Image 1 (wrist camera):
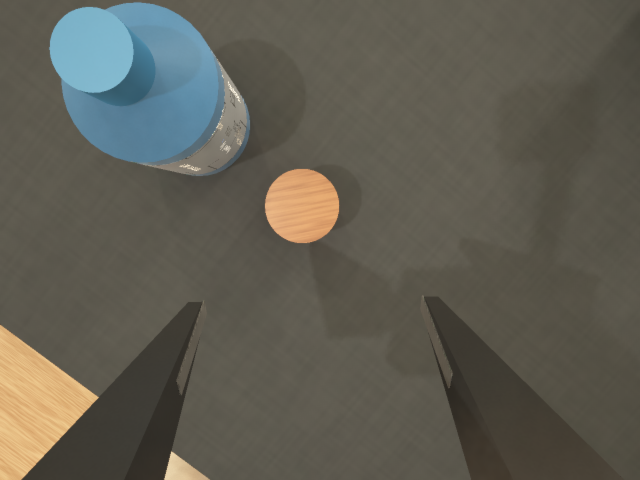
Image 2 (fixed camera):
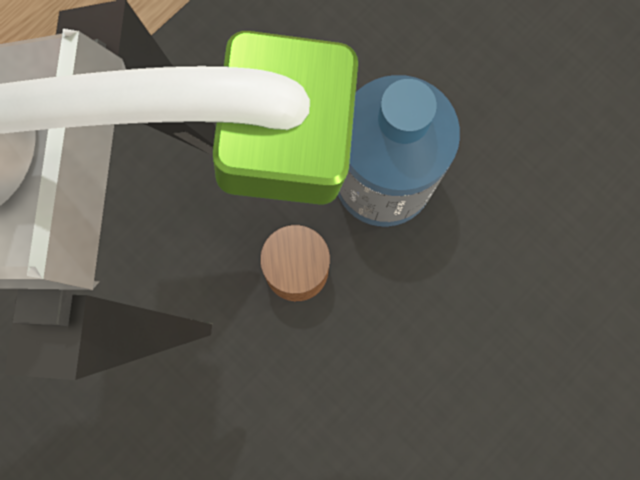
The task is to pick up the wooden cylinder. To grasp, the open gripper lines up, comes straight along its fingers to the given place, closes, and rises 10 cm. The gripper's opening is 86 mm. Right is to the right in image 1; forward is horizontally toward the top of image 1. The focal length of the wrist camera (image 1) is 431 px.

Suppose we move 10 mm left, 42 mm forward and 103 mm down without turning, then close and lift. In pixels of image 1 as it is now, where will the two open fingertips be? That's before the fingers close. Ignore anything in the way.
(228, 201) and (365, 199)

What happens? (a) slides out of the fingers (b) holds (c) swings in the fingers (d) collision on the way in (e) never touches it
b

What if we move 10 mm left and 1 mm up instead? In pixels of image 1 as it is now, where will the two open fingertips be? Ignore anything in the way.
(178, 307) and (395, 302)

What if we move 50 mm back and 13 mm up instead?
(200, 446) and (427, 440)
